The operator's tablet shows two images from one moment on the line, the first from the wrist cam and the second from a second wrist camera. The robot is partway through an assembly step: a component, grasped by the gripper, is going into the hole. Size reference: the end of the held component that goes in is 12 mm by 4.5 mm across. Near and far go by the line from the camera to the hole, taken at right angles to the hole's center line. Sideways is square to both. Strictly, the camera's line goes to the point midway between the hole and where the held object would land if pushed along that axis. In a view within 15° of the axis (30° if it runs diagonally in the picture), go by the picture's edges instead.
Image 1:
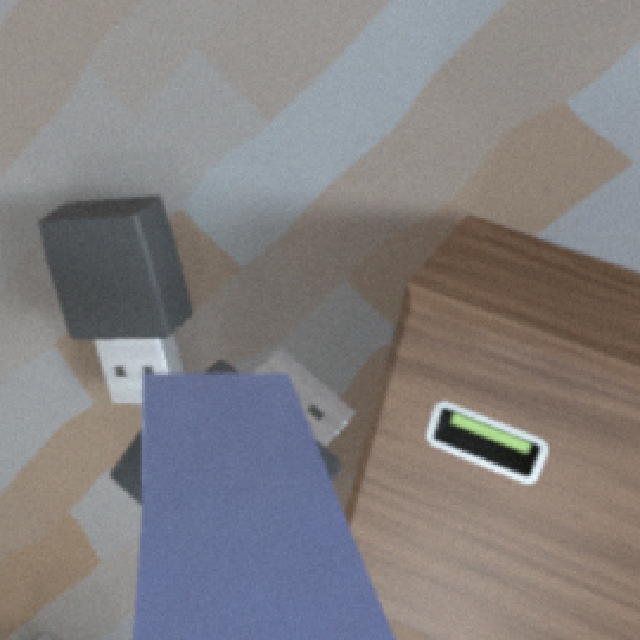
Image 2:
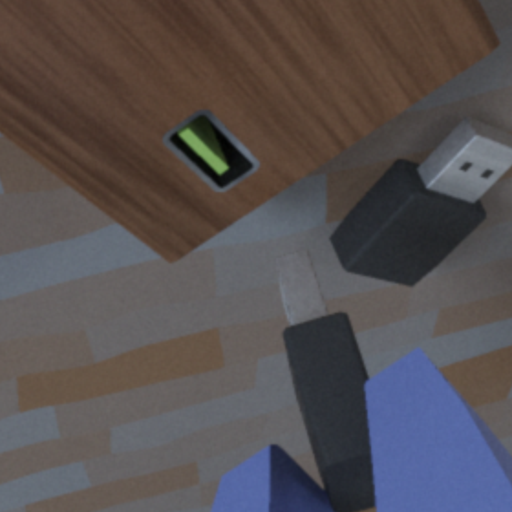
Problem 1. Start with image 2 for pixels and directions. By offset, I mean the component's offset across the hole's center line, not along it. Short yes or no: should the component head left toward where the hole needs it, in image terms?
Yes
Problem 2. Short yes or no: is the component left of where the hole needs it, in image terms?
No
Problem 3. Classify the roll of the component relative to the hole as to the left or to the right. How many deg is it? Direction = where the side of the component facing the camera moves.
22 deg right
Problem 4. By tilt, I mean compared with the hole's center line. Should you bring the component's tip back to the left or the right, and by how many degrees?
The left, 5°
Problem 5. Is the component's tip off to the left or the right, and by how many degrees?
The right, 5°
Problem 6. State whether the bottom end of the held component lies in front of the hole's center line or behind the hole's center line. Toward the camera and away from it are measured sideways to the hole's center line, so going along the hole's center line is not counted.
behind
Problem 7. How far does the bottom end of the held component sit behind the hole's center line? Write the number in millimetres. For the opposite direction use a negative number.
20.8
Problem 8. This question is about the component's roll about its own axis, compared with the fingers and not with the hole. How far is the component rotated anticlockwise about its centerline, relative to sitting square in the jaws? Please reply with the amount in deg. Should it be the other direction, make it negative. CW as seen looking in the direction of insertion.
-28
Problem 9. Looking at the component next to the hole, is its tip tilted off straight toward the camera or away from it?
Its tip is tilted off toward the camera.
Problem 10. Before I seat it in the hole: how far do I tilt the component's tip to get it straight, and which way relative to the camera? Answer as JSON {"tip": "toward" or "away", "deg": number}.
{"tip": "away", "deg": 2}
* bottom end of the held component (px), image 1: (308, 391)
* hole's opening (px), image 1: (486, 442)
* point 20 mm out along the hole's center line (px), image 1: (426, 531)
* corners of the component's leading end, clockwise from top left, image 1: (280, 346), (356, 411), (335, 435), (261, 371)
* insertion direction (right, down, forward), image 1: [0.51, -0.53, 0.67]
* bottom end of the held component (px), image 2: (295, 277)
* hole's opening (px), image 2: (212, 152)
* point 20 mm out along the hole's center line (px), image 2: (266, 281)
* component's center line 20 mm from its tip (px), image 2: (336, 406)
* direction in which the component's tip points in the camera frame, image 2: [-0.25, -0.88, 0.40]
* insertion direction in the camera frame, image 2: [-0.33, -0.84, 0.43]
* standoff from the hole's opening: 7.0 mm
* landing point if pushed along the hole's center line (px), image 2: (277, 237)
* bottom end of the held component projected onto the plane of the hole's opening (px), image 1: (331, 364)
